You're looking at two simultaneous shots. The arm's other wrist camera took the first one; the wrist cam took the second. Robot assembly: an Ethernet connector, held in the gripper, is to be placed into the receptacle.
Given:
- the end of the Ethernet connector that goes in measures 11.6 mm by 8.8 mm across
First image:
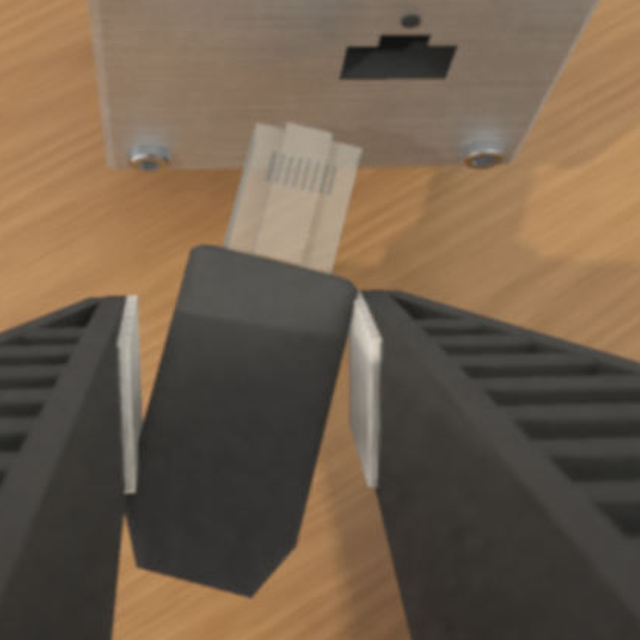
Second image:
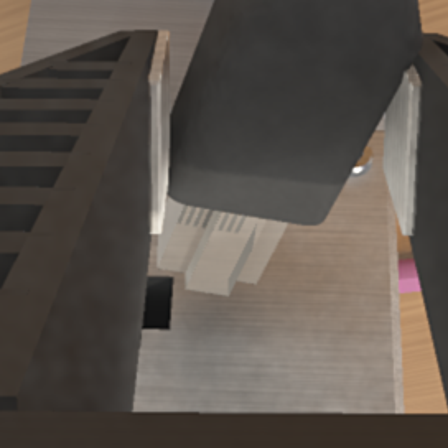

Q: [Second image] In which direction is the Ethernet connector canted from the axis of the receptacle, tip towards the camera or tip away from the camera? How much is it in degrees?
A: towards, 5.6°
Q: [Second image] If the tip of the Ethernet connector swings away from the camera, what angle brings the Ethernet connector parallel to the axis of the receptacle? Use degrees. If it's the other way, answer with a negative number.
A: +5.6
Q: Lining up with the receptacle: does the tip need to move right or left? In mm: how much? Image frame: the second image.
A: left, 10 mm
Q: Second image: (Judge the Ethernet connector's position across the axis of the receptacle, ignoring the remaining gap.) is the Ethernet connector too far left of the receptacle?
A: no
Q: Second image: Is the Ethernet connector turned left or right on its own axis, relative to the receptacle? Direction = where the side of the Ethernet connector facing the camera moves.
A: right
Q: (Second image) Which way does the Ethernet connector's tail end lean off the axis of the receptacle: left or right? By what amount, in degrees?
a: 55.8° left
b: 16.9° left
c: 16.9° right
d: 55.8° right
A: c
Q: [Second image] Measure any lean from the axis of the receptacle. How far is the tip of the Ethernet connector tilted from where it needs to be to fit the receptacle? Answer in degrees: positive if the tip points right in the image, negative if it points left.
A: -16.9°
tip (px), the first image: (308, 144)
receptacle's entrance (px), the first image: (397, 63)
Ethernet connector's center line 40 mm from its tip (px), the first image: (215, 503)
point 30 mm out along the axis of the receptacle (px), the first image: (419, 320)
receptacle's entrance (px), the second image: (121, 301)
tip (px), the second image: (206, 253)
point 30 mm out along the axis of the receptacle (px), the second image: (102, 165)
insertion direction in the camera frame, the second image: [-0.01, 0.60, 0.80]
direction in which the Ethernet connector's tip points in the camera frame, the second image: [-0.29, 0.67, 0.68]
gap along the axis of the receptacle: 9 mm
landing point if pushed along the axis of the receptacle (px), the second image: (207, 289)
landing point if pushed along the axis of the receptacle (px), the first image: (303, 73)
